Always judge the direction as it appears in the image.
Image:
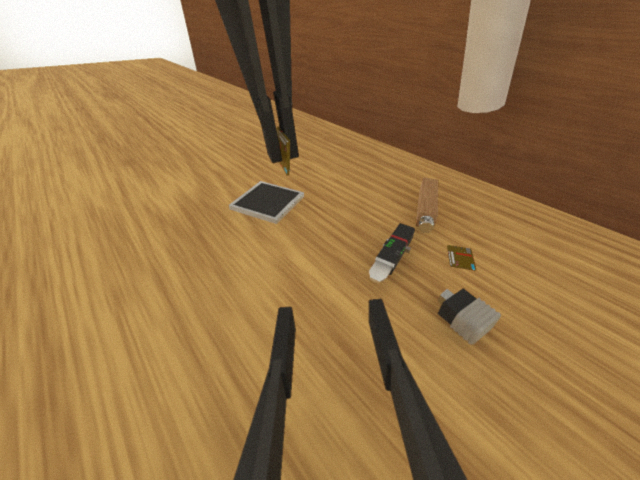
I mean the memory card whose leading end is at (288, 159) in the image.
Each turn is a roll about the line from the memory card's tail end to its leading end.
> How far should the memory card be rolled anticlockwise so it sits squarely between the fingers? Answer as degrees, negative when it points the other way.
10.6

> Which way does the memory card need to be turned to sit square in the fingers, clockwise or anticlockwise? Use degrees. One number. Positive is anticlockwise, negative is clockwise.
10.6
